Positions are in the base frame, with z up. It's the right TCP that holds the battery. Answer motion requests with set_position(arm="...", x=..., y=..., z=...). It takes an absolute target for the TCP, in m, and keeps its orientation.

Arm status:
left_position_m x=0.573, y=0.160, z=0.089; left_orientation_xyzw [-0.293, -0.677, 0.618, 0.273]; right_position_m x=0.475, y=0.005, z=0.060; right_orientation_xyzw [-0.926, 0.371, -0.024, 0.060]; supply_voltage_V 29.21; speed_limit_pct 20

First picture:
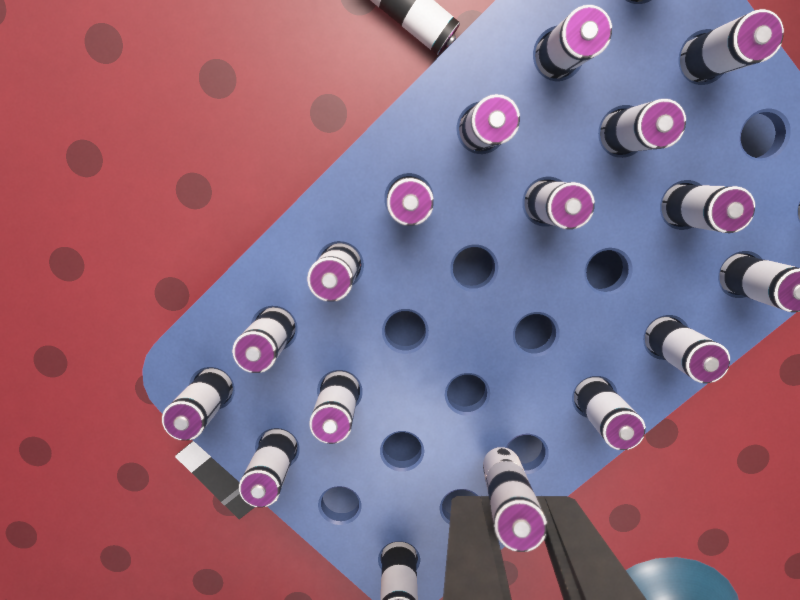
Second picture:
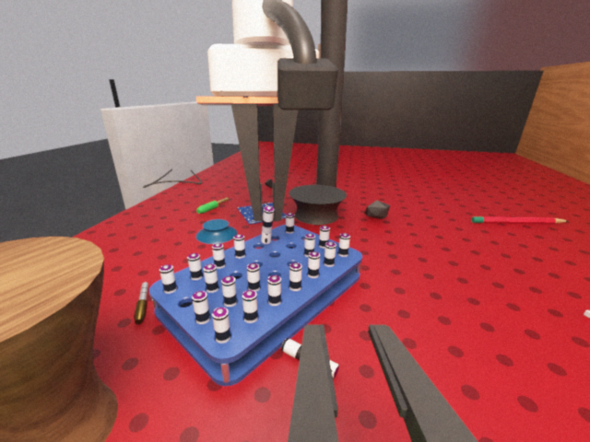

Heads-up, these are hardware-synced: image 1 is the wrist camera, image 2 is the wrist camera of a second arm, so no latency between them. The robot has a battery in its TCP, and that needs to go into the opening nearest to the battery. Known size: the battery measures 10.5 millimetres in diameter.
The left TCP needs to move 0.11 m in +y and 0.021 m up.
set_position(arm="left", x=0.573, y=0.270, z=0.110)
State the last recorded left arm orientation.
[-0.293, -0.677, 0.618, 0.273]
